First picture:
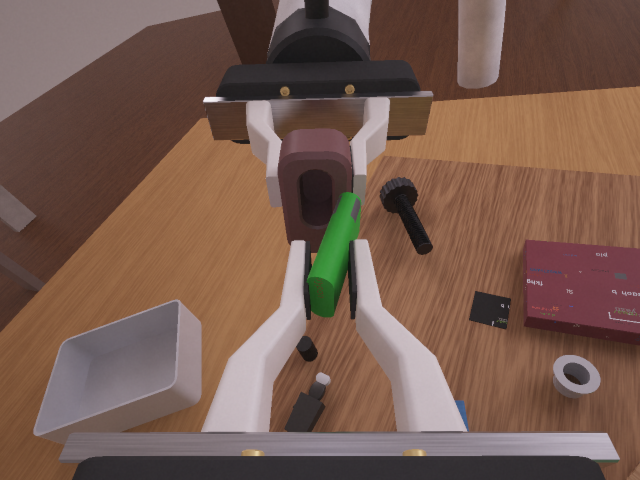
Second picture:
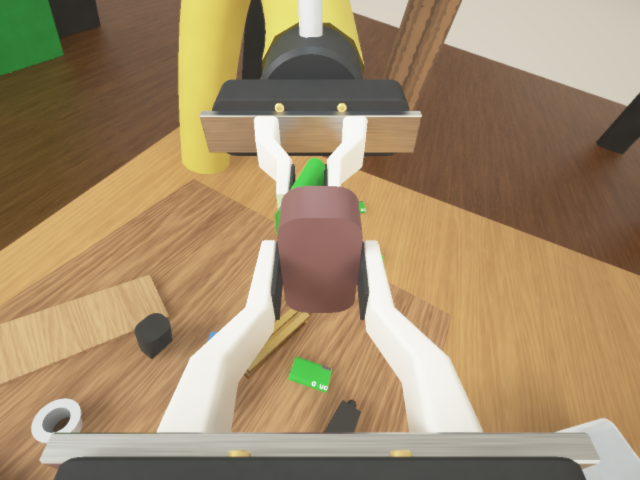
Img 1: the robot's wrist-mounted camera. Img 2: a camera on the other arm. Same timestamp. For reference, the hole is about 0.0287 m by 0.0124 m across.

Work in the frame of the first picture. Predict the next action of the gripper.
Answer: Tilt the held component's back end 17° right and 3° closer to the camera, pivoting on its tip. Move the held component 13 mm left and 6 mm closer to the camera. Then push it straight in.
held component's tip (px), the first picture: (349, 215)
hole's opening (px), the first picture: (316, 201)
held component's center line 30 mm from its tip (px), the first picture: (328, 275)
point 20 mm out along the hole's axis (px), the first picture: (315, 238)
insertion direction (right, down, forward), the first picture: [0.01, -0.73, 0.69]
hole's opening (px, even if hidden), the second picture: (319, 227)
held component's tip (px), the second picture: (287, 235)
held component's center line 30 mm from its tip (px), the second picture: (309, 192)
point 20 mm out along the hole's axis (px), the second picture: (319, 194)
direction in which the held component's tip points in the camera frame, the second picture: [-0.28, 0.66, -0.70]
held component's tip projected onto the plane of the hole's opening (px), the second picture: (286, 238)
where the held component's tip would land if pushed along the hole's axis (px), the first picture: (349, 212)
